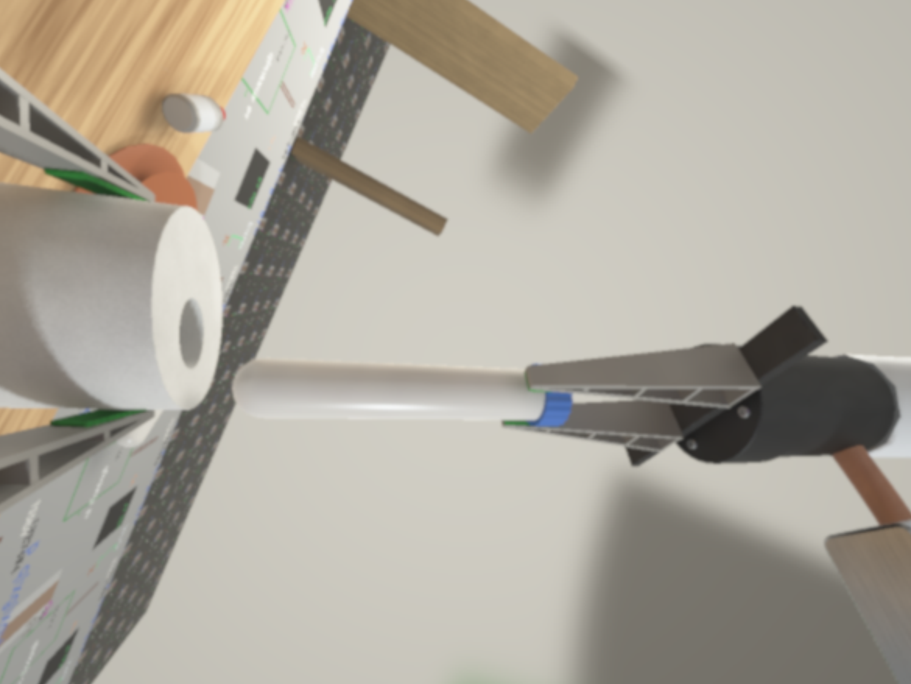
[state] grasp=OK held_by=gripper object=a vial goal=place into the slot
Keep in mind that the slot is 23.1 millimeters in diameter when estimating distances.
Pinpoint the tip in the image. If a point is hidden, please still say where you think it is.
(233, 387)
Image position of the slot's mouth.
(192, 333)
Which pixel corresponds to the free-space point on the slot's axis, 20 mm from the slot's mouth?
(259, 337)
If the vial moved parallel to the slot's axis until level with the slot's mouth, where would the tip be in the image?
(201, 386)
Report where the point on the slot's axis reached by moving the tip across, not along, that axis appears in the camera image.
(227, 335)
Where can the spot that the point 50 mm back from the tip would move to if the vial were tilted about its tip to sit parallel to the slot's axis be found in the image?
(376, 390)
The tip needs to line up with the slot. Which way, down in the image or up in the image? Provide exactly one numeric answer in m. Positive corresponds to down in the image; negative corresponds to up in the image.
-0.0176
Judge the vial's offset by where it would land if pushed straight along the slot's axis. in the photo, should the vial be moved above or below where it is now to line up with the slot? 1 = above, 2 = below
1
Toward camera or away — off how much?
11.9 mm away from the camera.
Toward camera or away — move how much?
11.9 mm toward the camera.
